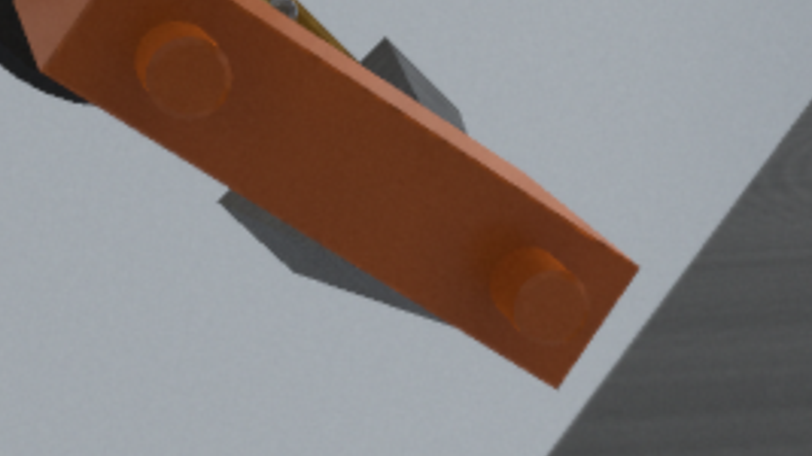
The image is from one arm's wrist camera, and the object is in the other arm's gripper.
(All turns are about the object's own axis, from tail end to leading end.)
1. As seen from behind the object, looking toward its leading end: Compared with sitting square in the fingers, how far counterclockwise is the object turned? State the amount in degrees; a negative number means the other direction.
-11
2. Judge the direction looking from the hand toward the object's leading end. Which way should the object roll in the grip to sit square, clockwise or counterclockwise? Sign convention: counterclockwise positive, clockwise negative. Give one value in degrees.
11
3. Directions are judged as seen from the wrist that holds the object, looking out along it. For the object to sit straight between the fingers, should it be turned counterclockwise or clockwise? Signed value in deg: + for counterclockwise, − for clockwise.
11
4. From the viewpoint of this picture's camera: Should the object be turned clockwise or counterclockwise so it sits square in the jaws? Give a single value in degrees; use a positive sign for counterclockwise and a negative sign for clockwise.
-11
